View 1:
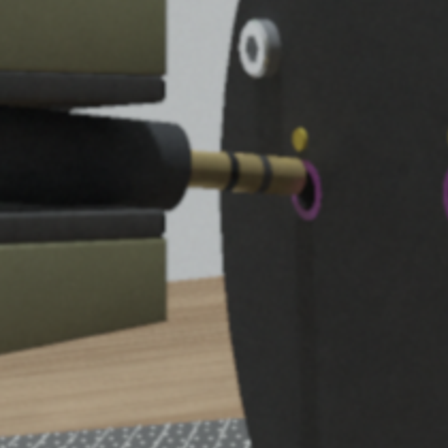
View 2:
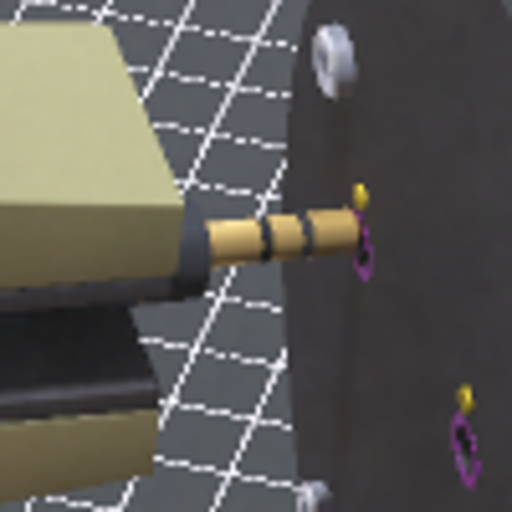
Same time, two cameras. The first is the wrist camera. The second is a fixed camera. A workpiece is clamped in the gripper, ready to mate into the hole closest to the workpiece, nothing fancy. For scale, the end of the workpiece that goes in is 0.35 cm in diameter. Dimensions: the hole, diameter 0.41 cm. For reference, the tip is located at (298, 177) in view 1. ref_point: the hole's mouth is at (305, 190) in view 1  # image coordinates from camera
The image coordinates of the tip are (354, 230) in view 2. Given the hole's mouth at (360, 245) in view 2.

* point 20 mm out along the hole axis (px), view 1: (105, 214)
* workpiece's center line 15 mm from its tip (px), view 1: (159, 166)
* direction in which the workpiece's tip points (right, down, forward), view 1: [0.76, 0.08, 0.65]
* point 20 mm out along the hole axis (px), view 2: (113, 289)
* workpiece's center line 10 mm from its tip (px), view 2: (237, 242)
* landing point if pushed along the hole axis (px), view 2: (358, 229)
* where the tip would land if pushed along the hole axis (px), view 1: (302, 177)
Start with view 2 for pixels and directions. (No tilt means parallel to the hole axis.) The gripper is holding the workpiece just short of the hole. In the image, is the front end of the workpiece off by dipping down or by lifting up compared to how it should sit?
down
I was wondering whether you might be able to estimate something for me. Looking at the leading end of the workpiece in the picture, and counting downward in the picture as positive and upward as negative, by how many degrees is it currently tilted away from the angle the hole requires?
+4°
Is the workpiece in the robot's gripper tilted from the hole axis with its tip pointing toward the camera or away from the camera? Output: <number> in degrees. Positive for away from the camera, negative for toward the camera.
11
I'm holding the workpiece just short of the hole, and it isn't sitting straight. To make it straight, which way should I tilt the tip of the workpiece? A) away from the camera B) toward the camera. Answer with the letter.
B
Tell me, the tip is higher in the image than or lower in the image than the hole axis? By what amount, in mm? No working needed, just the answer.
higher, 1.3 mm
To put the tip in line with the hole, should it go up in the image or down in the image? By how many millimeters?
down, 1.3 mm
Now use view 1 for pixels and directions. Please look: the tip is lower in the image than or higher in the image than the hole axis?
higher
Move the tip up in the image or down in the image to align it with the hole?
down
